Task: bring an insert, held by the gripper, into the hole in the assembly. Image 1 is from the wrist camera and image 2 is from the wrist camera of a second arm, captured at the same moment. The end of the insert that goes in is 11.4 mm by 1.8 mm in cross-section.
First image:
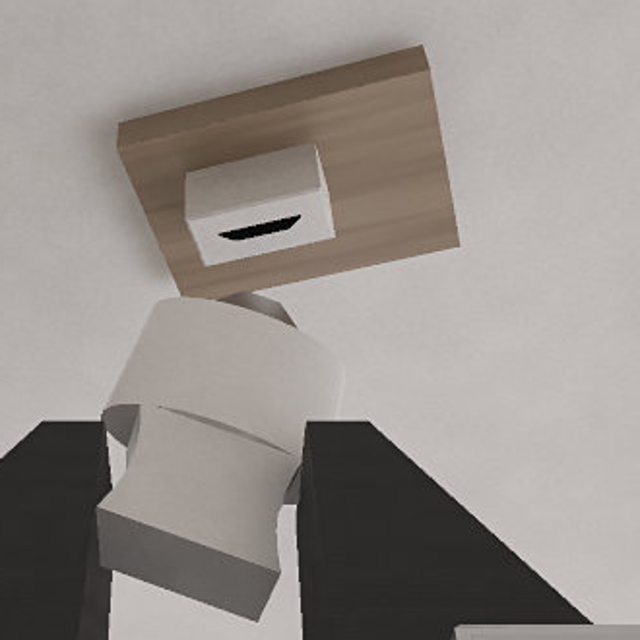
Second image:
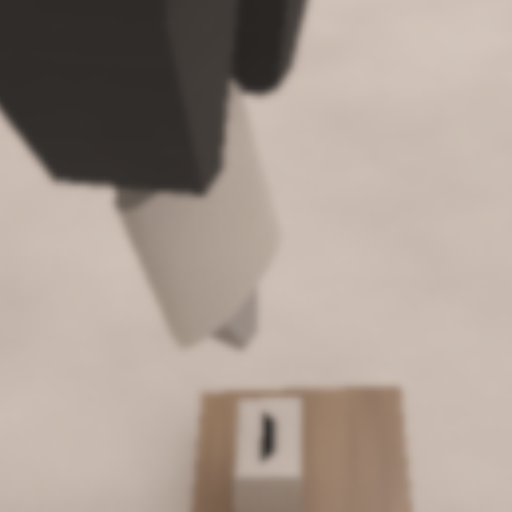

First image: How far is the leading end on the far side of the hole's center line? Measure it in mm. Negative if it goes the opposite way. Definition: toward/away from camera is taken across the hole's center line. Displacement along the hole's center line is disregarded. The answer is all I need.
-2
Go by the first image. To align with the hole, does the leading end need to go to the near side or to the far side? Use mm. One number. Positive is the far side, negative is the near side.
2
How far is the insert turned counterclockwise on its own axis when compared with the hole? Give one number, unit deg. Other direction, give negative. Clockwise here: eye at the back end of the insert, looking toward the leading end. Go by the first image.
-31
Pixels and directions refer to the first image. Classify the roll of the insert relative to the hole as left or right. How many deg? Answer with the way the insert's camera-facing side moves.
right, 31°
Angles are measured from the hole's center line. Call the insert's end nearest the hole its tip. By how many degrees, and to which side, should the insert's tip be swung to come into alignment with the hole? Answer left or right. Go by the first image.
11 degrees, left
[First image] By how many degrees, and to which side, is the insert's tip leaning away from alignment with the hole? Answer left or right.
11 degrees, right
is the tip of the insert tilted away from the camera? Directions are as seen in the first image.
yes
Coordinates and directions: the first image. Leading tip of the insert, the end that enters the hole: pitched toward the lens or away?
Away
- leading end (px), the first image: (261, 298)
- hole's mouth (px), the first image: (260, 229)
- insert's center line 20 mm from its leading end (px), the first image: (231, 395)
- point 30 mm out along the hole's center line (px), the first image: (271, 396)
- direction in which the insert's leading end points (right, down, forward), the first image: [0.21, -0.51, 0.84]
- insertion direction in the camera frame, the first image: [0.00, -0.68, 0.73]
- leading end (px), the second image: (250, 339)
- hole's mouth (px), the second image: (268, 436)
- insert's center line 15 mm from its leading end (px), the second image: (216, 247)
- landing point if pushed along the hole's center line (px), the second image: (252, 436)
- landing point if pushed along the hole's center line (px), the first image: (256, 217)
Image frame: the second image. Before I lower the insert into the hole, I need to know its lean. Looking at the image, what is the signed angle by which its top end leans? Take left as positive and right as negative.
15°
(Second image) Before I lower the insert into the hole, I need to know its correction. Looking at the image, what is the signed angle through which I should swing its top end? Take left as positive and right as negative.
-15°
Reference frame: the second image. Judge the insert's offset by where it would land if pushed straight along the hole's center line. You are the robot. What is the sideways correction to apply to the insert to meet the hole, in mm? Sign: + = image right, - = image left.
+2 mm
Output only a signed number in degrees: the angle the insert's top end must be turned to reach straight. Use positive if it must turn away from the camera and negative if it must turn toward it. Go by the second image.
8
